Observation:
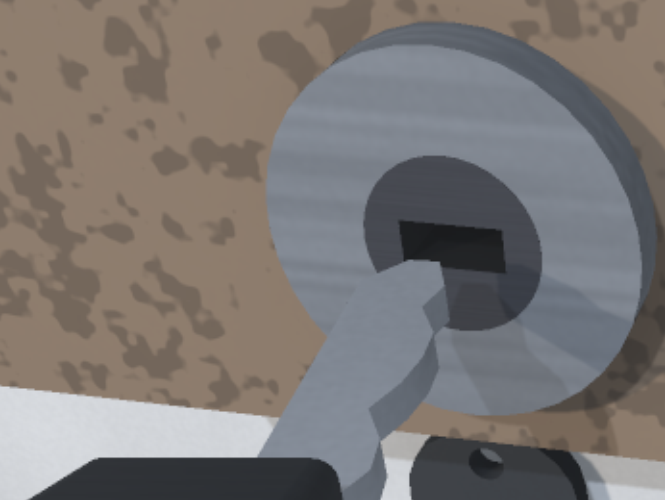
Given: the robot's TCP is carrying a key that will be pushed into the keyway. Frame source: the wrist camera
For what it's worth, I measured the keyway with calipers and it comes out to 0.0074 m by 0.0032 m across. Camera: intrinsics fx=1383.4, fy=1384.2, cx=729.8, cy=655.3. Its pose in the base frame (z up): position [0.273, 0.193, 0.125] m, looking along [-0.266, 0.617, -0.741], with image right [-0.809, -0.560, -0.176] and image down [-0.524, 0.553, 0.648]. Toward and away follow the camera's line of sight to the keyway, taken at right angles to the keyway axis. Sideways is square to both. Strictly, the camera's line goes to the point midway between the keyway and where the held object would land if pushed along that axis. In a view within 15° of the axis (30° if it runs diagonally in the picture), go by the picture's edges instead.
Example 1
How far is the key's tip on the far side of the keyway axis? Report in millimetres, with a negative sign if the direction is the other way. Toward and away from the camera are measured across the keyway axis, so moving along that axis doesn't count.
-0.1

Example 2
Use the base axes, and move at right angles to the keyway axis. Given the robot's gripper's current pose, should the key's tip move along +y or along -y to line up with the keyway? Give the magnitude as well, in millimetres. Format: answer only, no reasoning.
0.1 mm +y

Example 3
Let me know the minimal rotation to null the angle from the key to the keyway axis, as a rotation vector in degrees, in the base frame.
[-1, 5, 0]

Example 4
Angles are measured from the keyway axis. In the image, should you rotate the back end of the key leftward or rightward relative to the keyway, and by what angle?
Leftward, 5°

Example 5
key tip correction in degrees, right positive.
5

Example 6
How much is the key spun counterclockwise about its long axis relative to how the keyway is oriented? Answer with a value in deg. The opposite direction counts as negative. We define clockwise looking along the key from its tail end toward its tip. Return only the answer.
0

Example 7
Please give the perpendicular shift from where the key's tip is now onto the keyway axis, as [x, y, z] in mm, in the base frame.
[-0.1, 0.1, 0.0]

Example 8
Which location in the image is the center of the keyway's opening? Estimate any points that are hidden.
(452, 246)

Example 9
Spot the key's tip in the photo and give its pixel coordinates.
(427, 278)

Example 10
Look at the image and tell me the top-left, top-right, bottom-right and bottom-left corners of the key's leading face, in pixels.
(409, 259), (439, 261), (444, 296), (414, 294)

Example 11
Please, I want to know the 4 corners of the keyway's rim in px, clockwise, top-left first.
(398, 219), (502, 229), (506, 273), (404, 263)

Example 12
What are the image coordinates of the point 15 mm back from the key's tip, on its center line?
(361, 404)

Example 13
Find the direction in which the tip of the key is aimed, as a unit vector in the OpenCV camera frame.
[0.10, -0.69, 0.72]

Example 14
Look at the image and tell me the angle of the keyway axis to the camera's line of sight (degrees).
32

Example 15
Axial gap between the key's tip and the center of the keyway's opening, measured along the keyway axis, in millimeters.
5.1 mm

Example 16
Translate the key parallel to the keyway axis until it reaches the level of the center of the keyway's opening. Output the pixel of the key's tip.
(452, 245)
